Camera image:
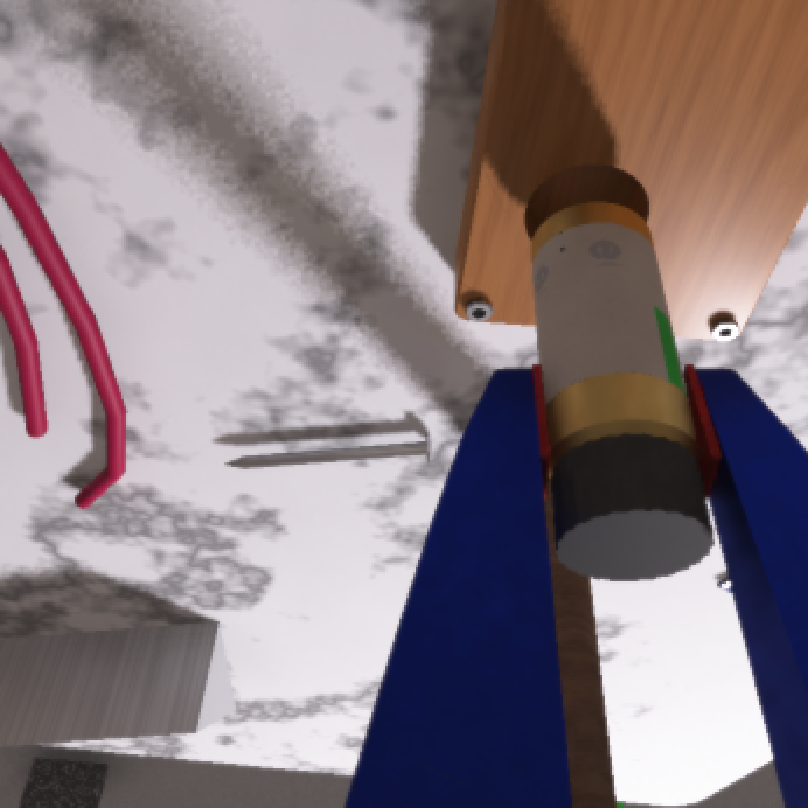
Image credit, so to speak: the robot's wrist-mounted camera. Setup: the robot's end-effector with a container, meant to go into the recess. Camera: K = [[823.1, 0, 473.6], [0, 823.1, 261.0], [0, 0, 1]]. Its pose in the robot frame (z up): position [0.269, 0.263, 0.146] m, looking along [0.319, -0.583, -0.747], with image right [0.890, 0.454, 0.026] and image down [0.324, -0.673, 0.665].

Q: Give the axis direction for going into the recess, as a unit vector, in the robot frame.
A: [0.00, 0.00, -1.00]

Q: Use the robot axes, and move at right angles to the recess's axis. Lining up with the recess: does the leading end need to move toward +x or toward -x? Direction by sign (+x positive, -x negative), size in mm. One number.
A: 0.3

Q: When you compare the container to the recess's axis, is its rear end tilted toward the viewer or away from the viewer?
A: Away

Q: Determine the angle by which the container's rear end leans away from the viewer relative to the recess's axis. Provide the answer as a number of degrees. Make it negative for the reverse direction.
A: 3

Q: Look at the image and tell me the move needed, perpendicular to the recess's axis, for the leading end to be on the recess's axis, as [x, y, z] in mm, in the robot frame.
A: [0.3, 0.2, 0.0]

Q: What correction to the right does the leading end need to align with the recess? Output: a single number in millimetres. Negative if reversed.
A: 0.3
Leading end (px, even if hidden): (590, 240)
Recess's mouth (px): (586, 215)
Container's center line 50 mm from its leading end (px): (622, 461)
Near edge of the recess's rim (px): (576, 166)
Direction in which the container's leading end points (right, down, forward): [0.00, -0.71, 0.71]
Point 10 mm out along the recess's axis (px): (593, 247)
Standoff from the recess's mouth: 7.8 mm
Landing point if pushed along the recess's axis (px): (585, 216)
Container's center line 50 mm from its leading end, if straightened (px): (632, 450)
